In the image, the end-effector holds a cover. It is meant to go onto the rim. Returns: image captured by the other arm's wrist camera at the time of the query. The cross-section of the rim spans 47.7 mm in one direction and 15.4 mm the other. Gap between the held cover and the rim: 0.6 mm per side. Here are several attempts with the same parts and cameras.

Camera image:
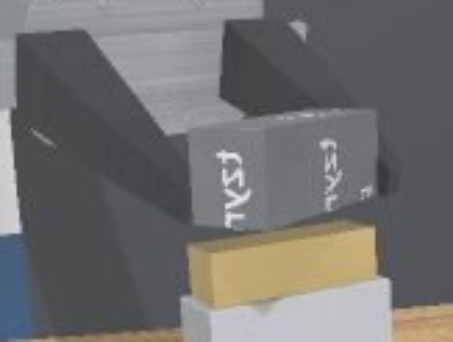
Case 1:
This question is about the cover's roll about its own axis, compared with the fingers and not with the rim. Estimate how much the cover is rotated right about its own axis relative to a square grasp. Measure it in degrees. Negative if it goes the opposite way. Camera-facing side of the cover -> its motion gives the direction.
29.8
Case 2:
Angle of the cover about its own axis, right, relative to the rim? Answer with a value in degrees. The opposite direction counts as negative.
29.8
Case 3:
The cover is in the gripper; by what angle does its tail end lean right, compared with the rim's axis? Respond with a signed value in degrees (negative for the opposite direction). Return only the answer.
1.0
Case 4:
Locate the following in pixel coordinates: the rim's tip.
[282, 235]

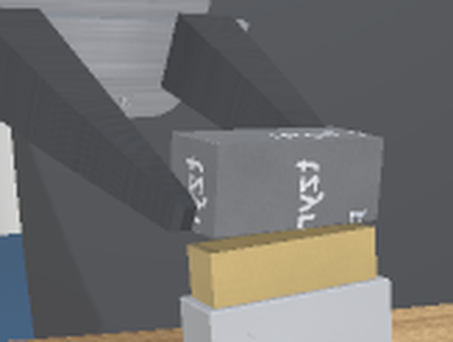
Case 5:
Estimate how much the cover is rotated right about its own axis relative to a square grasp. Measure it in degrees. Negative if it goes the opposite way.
0.0
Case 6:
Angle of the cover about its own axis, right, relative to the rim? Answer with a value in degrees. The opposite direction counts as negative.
10.7
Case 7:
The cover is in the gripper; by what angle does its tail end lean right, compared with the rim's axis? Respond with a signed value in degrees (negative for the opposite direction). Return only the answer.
7.3
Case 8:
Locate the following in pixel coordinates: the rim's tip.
[282, 235]

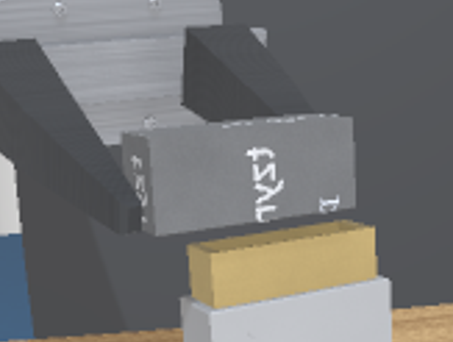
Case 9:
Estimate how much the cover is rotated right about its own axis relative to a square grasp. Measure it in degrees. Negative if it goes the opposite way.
0.0
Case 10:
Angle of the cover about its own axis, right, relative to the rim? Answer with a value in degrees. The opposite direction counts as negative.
0.0
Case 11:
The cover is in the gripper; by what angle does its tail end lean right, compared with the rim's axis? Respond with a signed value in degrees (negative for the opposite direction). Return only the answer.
0.7
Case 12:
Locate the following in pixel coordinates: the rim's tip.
[282, 235]

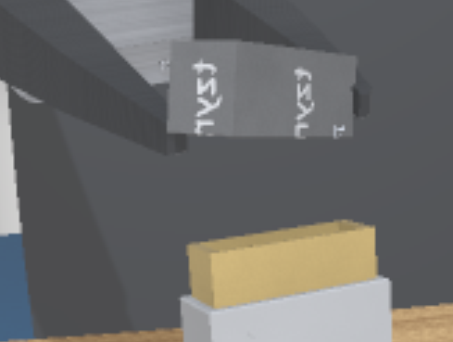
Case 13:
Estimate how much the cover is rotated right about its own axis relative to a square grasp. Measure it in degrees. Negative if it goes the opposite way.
25.0
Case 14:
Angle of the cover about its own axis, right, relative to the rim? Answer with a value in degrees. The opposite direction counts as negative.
26.8
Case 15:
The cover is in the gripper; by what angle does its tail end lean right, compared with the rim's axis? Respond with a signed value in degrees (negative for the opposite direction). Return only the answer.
6.3
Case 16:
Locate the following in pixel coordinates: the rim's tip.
[282, 235]

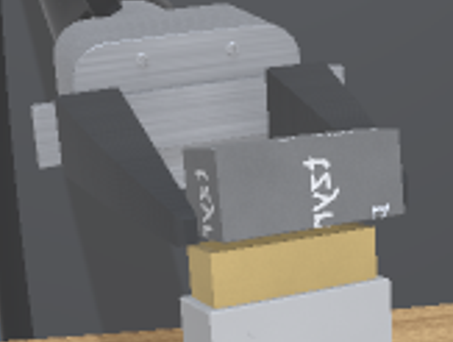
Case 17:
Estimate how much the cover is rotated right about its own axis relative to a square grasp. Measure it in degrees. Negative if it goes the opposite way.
9.8
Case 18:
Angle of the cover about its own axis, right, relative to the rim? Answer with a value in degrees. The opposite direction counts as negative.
0.9
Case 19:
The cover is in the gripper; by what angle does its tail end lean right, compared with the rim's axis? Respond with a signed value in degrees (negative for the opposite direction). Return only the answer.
-1.3
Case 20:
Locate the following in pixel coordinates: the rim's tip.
[282, 235]

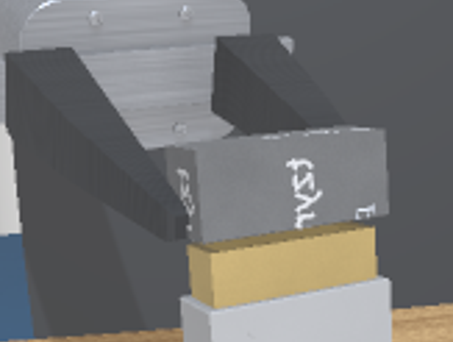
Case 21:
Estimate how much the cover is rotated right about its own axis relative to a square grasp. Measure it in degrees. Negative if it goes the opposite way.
0.0
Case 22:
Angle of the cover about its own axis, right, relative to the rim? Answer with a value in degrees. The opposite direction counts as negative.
0.0
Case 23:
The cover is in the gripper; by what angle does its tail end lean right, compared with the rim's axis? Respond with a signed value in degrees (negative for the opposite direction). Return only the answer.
0.0
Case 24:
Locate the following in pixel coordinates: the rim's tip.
[282, 235]

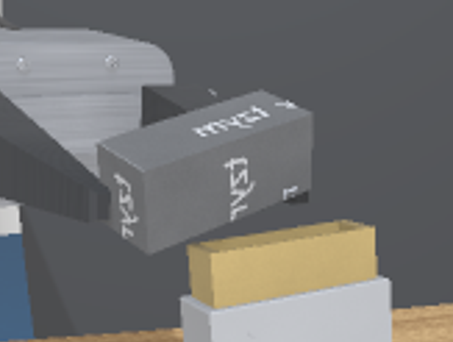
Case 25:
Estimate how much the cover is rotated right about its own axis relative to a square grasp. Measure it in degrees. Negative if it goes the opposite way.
11.2
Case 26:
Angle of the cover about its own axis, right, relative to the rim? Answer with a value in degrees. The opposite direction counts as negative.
13.5
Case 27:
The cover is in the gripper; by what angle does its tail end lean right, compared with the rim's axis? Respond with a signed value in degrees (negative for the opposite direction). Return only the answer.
3.4
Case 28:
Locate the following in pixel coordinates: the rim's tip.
[282, 235]

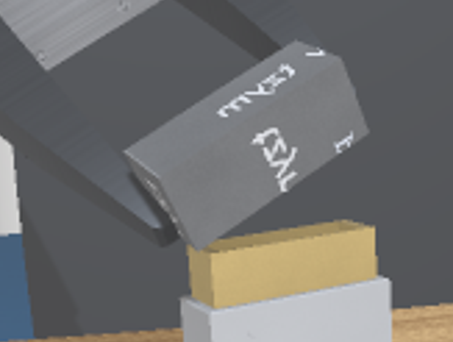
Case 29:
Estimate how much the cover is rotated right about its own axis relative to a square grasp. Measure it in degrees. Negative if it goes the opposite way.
0.0
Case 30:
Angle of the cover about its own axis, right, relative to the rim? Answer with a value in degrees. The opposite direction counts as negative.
0.0
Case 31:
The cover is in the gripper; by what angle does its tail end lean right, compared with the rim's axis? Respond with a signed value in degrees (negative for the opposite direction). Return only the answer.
-17.5
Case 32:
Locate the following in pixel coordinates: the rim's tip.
[282, 235]
